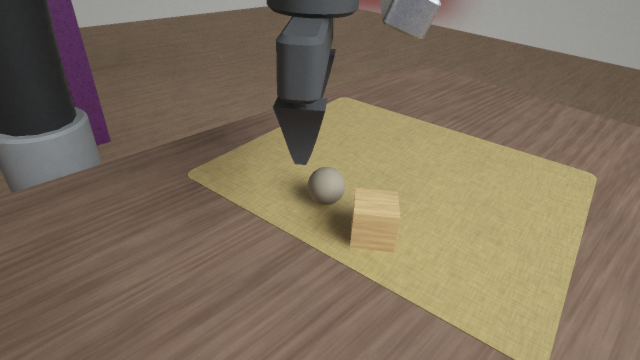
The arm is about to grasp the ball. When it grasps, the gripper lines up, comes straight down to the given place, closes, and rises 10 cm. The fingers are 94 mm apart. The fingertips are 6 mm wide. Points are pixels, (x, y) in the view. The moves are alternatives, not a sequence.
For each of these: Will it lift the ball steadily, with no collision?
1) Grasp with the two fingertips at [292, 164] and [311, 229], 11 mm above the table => No
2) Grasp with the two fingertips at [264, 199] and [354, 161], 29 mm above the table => No
